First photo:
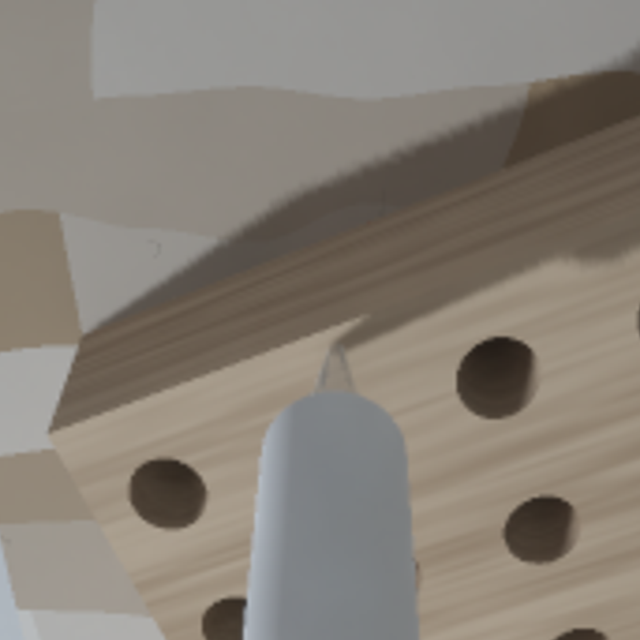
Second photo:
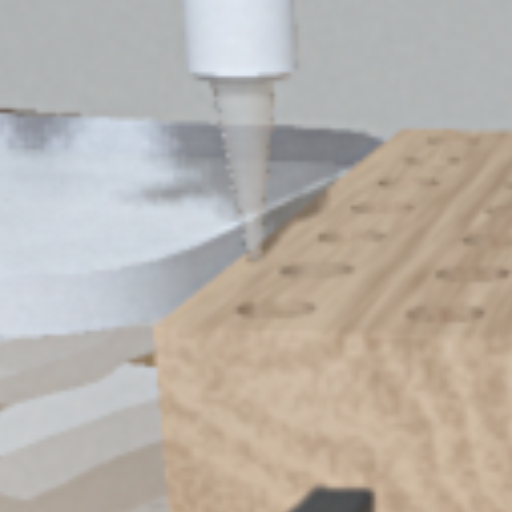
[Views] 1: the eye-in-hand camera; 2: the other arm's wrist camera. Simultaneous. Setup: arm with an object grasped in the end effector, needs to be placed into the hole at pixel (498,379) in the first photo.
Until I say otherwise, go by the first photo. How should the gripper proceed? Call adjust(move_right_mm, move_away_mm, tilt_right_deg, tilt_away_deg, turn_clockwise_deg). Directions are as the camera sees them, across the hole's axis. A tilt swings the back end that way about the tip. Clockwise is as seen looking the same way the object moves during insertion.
adjust(18.1, 6.1, 0, 0, 0)
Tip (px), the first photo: (335, 348)
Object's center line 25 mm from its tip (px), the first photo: (334, 457)
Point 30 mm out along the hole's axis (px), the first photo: (525, 514)
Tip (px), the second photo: (254, 259)
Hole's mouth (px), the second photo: (351, 236)
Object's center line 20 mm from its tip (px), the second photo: (245, 112)
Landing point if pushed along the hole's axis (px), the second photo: (254, 260)
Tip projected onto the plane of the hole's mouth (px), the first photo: (335, 348)

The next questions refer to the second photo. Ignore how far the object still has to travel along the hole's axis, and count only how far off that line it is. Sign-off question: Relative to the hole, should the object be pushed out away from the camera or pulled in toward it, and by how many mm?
Out away from the camera, 13.3 mm

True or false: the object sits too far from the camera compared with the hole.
False
